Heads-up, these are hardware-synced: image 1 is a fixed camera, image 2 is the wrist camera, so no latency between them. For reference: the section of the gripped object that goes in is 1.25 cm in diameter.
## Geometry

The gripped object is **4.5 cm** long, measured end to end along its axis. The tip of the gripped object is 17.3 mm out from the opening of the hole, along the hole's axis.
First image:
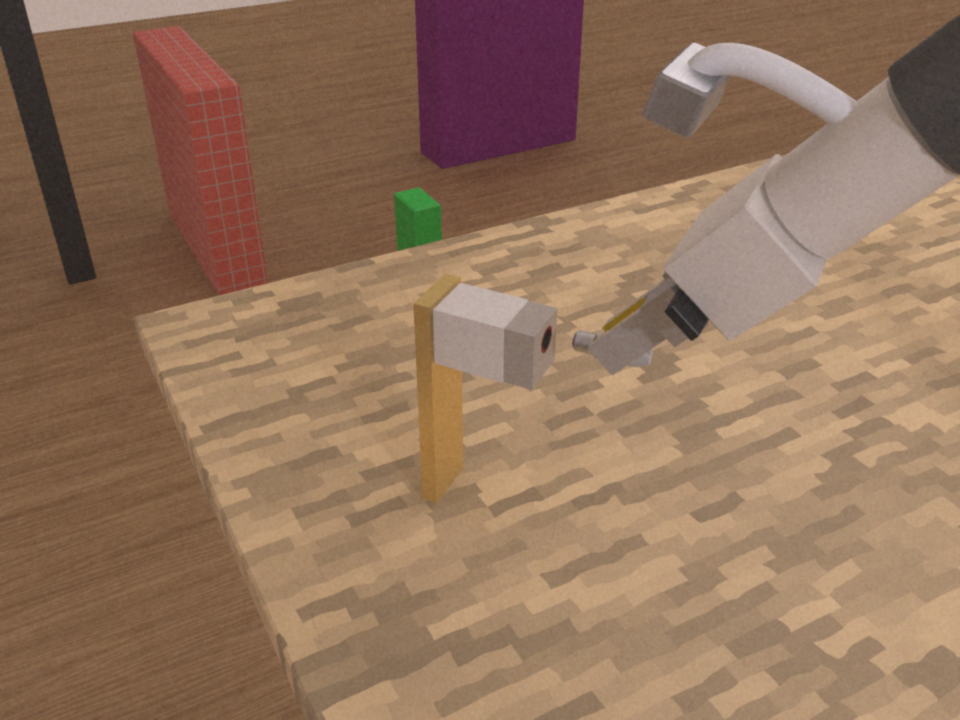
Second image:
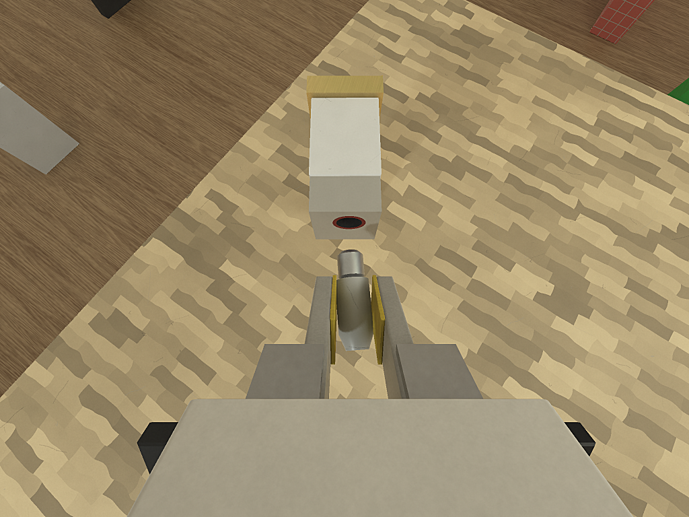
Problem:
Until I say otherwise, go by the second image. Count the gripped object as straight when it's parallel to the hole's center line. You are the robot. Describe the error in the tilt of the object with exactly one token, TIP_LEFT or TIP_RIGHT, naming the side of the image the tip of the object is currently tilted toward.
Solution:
TIP_LEFT
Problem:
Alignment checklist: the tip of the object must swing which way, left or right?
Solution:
right
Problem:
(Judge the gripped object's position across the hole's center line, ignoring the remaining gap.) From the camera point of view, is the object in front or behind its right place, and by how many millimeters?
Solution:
In front, 4.7 mm
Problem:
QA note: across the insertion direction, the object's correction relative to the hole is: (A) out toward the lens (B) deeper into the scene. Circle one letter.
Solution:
B
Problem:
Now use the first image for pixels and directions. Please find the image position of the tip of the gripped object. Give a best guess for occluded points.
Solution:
[574, 339]
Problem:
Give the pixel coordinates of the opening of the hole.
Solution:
[546, 339]
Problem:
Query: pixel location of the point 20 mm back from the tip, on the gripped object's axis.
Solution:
[607, 347]
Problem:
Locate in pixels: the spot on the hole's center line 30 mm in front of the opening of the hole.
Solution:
[594, 352]
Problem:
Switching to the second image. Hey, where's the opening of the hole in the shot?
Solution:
[349, 222]
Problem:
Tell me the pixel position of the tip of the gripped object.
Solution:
[349, 252]
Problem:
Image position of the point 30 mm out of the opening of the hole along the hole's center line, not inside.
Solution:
[349, 280]
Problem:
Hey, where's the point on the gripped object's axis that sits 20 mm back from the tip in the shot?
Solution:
[352, 293]
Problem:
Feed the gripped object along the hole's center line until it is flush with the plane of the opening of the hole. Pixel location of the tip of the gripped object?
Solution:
[349, 219]
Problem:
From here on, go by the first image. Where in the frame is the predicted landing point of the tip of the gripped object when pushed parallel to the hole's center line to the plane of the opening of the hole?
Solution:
[546, 332]
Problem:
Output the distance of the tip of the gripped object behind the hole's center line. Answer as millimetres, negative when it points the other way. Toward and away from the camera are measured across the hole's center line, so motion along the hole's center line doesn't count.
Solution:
-2.7
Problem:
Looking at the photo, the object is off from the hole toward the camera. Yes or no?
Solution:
Yes
